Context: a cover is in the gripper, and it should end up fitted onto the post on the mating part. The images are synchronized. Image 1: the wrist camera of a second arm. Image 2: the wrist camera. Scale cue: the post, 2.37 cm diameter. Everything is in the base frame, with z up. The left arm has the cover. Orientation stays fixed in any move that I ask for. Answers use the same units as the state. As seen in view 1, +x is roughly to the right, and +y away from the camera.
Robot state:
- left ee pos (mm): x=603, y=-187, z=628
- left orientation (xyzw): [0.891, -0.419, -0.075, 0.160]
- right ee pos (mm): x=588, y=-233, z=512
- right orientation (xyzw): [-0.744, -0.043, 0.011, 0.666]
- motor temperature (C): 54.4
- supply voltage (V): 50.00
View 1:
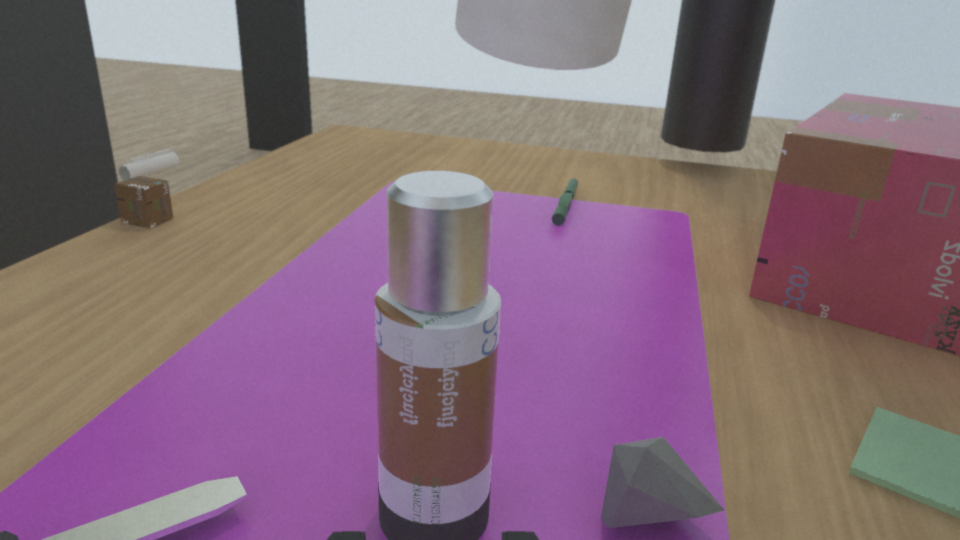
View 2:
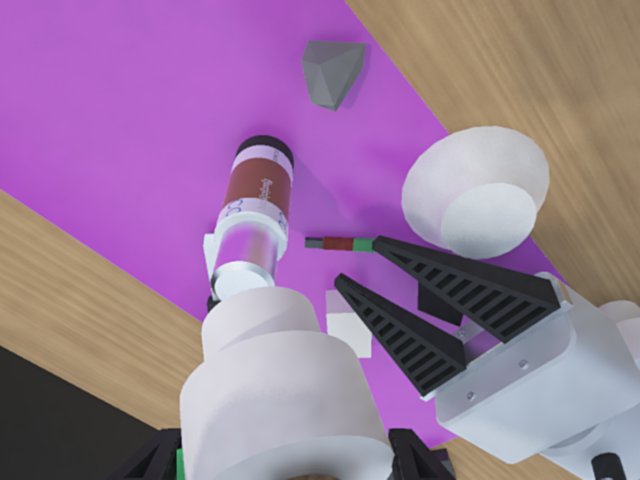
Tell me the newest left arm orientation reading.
[0.891, -0.419, -0.075, 0.160]
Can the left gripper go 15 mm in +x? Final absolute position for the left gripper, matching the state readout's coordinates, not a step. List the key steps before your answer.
Now at x=603, y=-187, z=628
Move by x=15, y=0, z=0
x: 603 + 15 = 618
y: -187 + 0 = -187
z: 628 + 0 = 628
Answer: x=618, y=-187, z=628
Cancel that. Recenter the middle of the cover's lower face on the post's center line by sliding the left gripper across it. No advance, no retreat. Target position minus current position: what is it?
x=-19, y=-2, z=0
